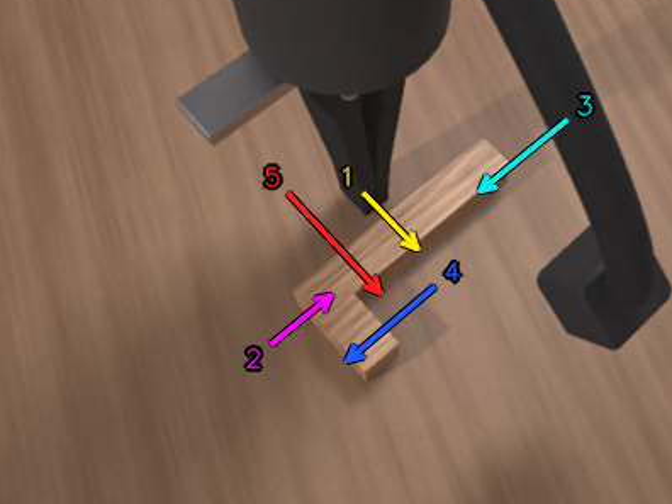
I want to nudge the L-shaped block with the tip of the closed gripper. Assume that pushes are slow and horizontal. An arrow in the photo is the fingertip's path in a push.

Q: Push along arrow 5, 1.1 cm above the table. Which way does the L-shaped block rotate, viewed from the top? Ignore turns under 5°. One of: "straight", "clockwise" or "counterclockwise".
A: counterclockwise
